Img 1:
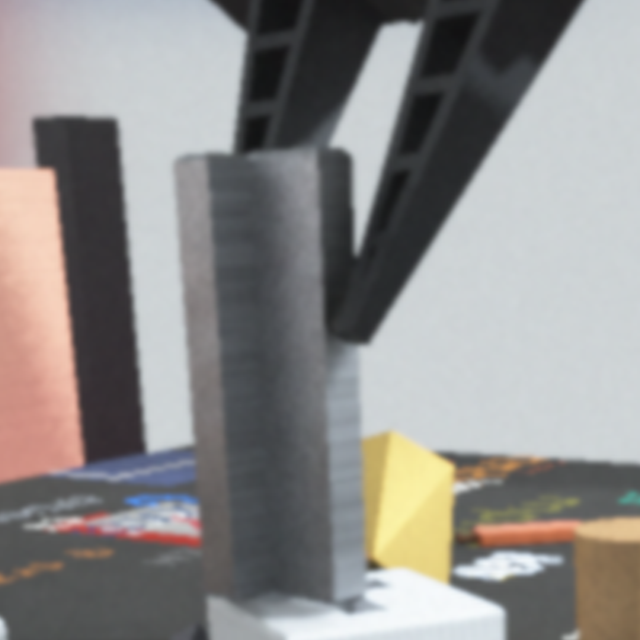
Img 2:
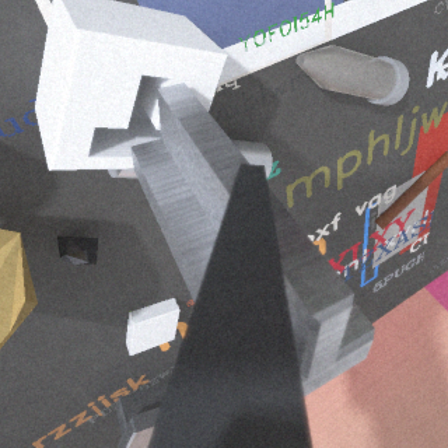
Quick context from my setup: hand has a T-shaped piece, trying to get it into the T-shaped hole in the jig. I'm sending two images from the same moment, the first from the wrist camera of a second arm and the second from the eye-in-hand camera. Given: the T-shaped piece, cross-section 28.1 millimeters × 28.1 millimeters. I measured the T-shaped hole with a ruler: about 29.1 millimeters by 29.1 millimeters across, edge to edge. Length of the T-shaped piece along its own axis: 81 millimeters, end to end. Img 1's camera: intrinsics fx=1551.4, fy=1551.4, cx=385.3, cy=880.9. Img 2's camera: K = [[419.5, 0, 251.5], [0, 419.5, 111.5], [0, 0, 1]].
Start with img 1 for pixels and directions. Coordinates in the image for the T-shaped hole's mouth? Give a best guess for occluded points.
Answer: (340, 598)
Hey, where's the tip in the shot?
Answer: (303, 594)
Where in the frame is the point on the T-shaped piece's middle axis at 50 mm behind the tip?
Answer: (290, 332)
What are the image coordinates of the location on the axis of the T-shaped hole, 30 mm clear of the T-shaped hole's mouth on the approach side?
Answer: (334, 447)
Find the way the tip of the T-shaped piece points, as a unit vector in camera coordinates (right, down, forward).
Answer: [0.03, 0.92, 0.39]
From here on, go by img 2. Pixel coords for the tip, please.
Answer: (172, 122)
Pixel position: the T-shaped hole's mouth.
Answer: (145, 118)
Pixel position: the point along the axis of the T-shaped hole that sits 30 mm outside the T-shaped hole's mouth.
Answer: (180, 177)
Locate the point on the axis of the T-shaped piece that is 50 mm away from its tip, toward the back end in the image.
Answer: (245, 233)
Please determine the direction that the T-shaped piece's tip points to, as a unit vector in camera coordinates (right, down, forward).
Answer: [-0.48, -0.50, 0.72]
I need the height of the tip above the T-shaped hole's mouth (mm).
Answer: 1.9 mm
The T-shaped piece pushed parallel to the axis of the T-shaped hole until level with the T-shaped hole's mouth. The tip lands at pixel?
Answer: (170, 119)
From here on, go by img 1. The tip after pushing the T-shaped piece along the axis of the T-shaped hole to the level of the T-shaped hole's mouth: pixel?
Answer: (303, 604)
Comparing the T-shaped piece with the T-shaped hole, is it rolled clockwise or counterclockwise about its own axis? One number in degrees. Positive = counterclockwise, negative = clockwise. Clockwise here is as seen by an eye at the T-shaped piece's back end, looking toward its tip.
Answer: 20
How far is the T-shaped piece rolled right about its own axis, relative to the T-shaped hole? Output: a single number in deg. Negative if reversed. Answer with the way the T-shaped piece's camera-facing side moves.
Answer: 20
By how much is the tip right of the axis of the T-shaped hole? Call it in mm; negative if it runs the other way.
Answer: -7.5
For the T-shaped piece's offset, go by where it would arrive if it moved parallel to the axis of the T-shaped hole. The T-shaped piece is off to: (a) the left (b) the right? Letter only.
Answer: a
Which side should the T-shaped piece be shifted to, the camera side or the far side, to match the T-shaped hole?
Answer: The far side, 3.5 mm.
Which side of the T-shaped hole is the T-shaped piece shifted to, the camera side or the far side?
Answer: The camera side, 3.5 mm.
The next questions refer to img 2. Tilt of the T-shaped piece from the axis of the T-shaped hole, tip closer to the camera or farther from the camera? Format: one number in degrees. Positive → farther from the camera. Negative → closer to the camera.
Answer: 0
